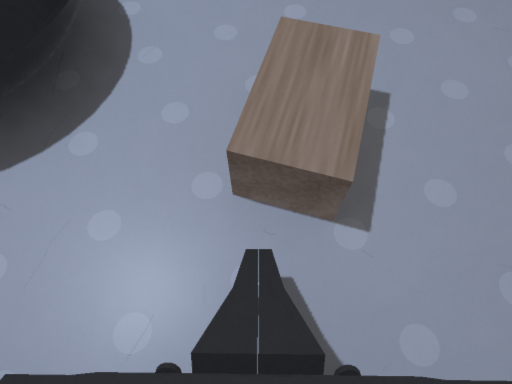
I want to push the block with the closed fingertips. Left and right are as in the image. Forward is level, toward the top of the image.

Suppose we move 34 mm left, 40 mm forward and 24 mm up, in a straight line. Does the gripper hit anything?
No.

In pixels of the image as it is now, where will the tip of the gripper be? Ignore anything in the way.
(166, 145)

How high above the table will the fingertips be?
41 mm

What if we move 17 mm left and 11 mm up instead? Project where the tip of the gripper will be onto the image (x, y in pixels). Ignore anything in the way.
(209, 261)

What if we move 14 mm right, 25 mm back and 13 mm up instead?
(305, 337)
